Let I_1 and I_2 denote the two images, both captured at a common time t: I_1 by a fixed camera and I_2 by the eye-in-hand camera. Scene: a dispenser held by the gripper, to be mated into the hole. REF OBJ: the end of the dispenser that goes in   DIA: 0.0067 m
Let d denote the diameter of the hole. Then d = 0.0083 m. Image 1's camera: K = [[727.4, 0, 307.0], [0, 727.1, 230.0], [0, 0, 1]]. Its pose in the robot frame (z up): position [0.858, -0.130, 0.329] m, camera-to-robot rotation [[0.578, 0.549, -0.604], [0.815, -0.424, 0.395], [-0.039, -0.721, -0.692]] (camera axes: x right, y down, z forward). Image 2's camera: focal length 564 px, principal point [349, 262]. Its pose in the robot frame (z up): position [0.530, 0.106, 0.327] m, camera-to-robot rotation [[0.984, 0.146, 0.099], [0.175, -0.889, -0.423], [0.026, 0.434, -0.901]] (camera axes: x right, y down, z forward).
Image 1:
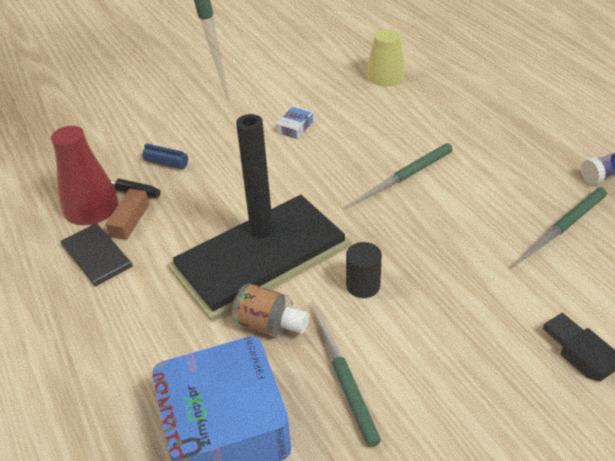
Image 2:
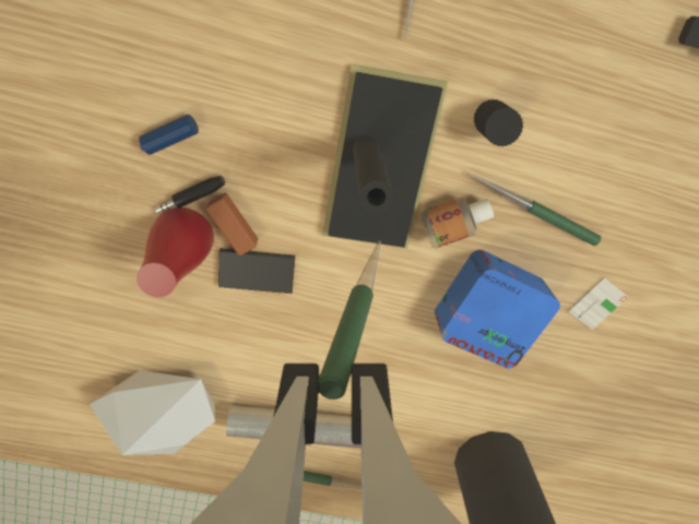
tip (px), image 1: [228, 99]
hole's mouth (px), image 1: [249, 121]
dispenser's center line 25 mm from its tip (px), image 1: [216, 55]
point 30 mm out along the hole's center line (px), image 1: [243, 74]
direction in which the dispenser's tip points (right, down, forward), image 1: [0.18, 0.80, 0.57]
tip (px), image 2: [379, 241]
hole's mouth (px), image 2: [376, 197]
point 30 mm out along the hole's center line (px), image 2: [381, 222]
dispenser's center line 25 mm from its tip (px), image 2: [370, 267]
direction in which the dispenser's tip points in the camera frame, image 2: [0.18, -0.42, 0.89]
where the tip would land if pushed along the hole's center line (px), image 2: [376, 223]
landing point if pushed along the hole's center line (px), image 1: [232, 131]
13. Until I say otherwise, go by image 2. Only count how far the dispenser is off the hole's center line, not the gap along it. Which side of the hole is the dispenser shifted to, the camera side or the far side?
The far side, 12.1 mm.
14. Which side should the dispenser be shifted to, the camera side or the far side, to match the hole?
The camera side, 12.1 mm.
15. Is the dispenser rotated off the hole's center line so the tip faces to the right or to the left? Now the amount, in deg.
11 degrees right
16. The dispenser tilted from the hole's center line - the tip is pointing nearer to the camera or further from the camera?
further
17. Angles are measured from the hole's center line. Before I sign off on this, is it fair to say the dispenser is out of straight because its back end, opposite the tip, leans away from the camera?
No
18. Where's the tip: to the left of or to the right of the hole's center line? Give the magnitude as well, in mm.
2.5 mm left
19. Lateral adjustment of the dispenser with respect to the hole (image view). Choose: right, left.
Right
